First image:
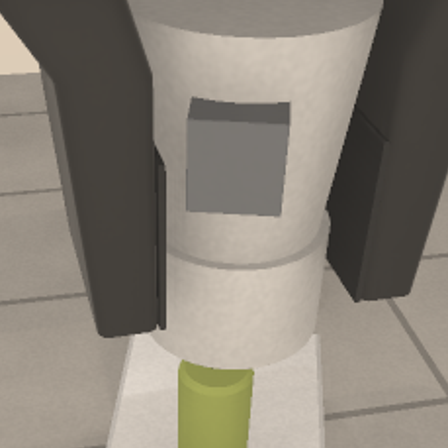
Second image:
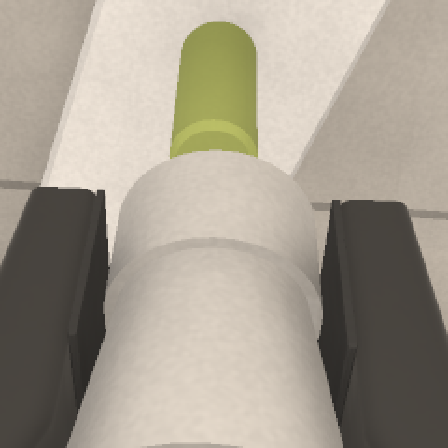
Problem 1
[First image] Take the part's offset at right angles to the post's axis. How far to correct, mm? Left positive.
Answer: 1 mm
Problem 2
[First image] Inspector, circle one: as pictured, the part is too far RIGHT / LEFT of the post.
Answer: Right
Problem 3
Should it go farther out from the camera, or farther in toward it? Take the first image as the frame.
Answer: Farther out from the camera, 2 mm.
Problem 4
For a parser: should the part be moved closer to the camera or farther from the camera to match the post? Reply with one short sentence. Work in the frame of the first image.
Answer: It should be moved farther from the camera.
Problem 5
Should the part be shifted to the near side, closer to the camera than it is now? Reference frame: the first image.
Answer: No
